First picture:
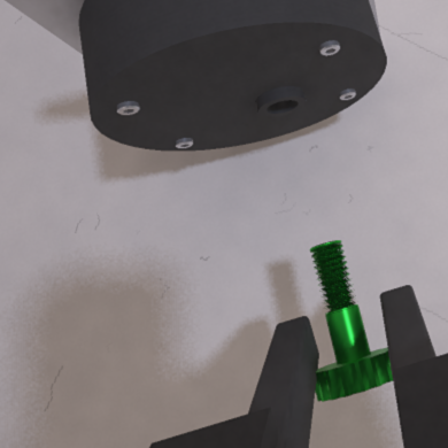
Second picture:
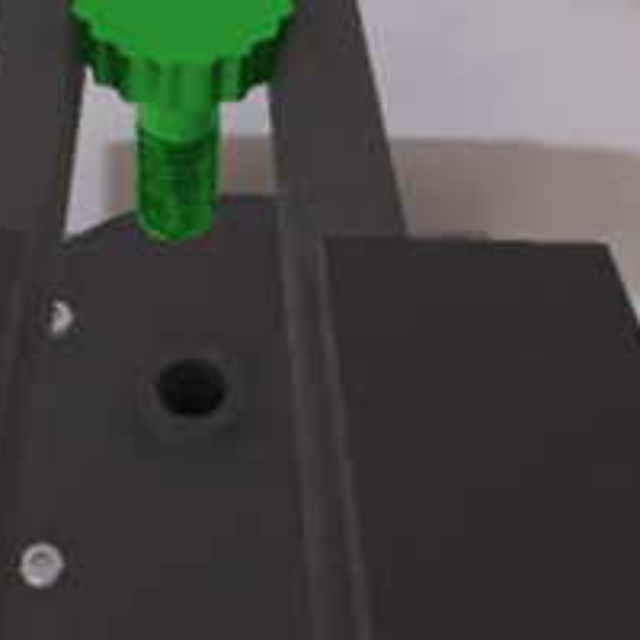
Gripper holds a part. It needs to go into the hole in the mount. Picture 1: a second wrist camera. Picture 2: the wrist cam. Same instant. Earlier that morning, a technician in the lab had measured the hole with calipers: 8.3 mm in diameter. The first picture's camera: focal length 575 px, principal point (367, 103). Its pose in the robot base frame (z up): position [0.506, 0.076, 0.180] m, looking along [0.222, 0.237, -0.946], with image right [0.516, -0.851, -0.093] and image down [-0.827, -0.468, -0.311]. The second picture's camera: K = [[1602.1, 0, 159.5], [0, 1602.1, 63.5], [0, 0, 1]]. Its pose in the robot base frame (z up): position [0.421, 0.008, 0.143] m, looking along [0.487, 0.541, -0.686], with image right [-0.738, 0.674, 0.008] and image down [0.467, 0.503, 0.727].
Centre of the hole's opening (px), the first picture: (282, 107)
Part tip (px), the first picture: (325, 244)
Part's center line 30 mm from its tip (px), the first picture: (360, 382)
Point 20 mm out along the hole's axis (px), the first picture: (300, 181)
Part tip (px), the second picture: (175, 210)
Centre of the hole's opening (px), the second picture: (191, 386)
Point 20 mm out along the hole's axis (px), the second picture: (196, 286)
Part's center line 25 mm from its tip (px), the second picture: (180, 32)
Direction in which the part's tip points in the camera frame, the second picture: [-0.01, 0.69, 0.73]
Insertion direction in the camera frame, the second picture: [-0.01, 0.69, 0.73]
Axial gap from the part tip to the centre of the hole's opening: 36.7 mm
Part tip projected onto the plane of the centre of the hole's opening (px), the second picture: (169, 408)
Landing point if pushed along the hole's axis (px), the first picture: (289, 100)
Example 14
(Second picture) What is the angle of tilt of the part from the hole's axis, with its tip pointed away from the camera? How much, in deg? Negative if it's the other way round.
0
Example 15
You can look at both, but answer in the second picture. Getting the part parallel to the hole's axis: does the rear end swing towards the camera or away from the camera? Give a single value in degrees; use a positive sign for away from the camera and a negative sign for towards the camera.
0
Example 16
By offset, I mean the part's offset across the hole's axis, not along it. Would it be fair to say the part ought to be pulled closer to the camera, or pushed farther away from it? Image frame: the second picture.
pushed
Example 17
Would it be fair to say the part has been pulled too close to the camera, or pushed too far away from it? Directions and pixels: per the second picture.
pulled
